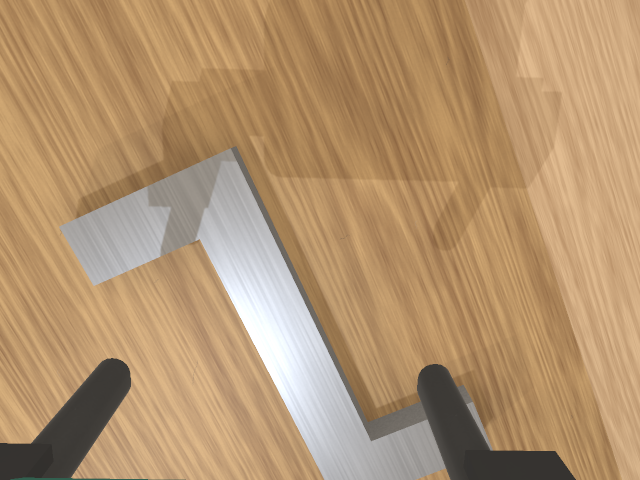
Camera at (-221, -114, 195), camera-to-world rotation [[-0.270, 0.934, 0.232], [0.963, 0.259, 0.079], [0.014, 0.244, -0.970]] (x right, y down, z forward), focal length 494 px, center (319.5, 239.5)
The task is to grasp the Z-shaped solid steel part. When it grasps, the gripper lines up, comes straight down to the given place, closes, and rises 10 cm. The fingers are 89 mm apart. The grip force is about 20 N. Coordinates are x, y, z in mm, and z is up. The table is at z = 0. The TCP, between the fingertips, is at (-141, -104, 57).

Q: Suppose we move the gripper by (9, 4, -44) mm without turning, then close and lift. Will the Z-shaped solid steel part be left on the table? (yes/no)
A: yes

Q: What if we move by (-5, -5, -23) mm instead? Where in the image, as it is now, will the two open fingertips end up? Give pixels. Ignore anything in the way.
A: (142, 328) and (394, 333)

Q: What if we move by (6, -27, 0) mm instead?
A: (39, 374) and (328, 379)
